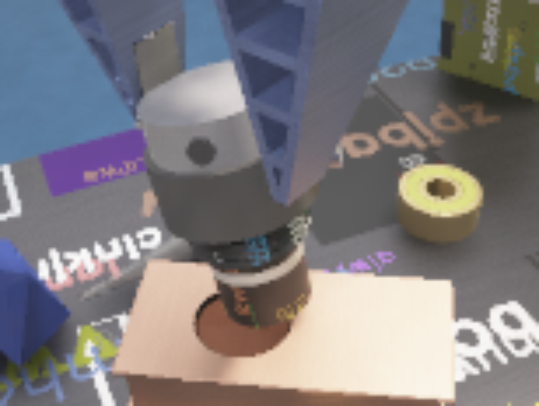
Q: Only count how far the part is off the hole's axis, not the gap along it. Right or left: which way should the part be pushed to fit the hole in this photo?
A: It should be pushed to the left.

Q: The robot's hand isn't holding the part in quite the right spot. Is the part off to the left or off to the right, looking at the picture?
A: It's off to the right.

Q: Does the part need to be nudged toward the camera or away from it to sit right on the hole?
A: Toward it

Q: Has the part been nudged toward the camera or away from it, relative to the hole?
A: Away from it

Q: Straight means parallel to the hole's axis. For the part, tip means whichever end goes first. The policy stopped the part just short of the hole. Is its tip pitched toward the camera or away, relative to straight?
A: Its tip is pitched toward the camera.

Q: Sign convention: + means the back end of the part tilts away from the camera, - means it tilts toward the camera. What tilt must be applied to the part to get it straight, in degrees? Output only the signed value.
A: -9

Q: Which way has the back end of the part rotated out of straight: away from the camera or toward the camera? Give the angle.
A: Away from the camera, 9°

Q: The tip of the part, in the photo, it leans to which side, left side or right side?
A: right

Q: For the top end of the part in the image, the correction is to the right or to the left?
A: right
